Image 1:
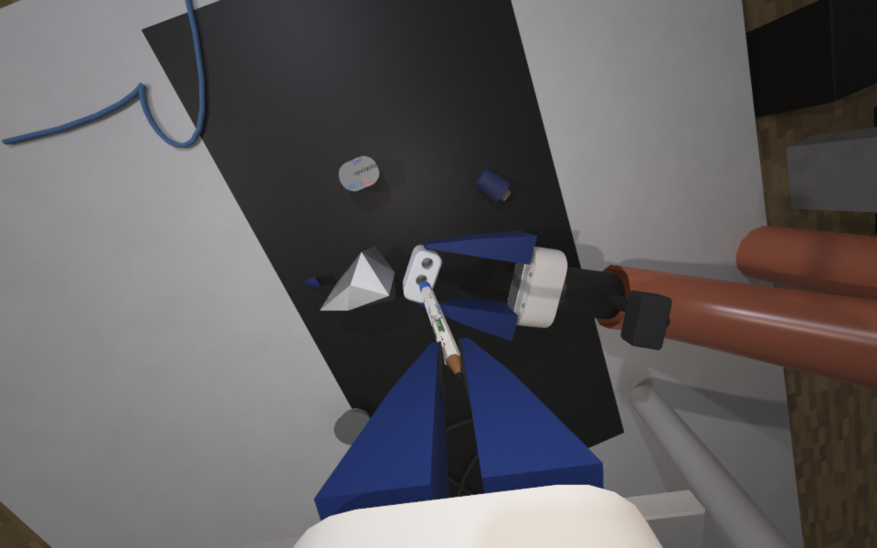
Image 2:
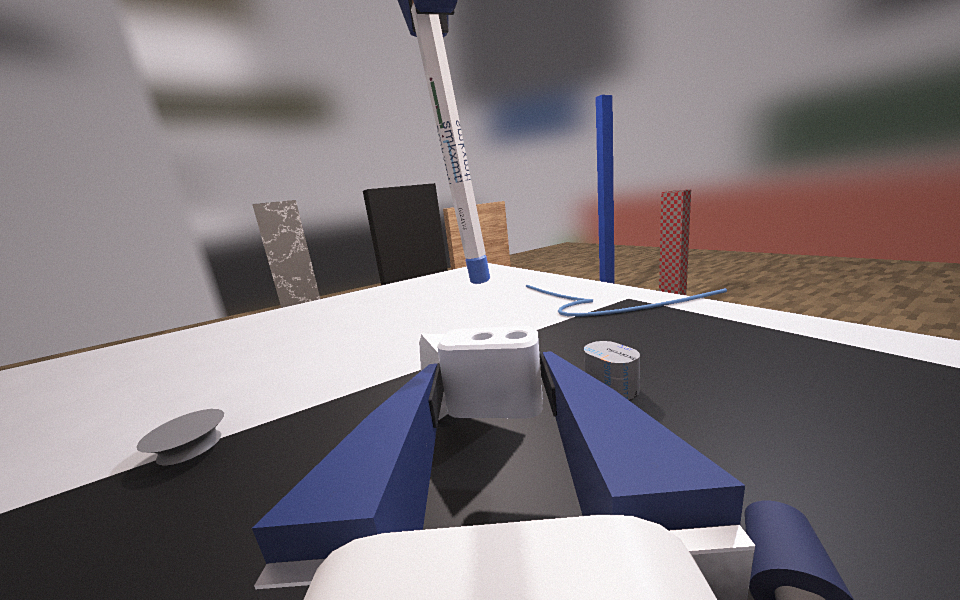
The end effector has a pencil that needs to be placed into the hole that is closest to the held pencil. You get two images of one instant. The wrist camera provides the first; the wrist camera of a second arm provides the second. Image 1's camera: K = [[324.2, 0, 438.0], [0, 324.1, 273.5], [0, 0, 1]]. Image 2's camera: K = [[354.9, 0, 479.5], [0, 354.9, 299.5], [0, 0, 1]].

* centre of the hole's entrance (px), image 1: [422, 280]
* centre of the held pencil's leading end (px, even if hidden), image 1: [424, 286]
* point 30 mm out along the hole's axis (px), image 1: [424, 289]
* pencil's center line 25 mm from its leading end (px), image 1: [429, 297]
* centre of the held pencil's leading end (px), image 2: [480, 281]
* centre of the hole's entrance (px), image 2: [481, 335]
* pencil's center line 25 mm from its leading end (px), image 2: [470, 231]
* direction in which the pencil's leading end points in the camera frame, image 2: [0.20, 0.92, 0.33]
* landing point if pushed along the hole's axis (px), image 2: [486, 335]
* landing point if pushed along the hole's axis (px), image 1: [422, 278]

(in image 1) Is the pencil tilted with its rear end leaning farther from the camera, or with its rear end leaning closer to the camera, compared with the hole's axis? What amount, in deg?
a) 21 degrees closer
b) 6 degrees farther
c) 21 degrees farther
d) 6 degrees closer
b

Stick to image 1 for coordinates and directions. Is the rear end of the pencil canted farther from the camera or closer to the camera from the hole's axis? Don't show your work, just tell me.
farther

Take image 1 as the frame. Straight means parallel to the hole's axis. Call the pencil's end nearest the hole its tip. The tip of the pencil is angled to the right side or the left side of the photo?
It is angled to the left side.

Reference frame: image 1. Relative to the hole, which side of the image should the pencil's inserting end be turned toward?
Right

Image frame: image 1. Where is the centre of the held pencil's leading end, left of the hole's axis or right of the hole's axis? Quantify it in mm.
1 mm right

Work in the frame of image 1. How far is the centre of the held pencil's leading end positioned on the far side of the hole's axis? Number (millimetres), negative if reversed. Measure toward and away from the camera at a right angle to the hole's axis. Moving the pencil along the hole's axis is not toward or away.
-2

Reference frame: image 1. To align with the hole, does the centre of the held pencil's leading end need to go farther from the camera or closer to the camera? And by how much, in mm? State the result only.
2 mm farther

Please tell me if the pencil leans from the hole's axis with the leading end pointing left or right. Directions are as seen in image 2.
right
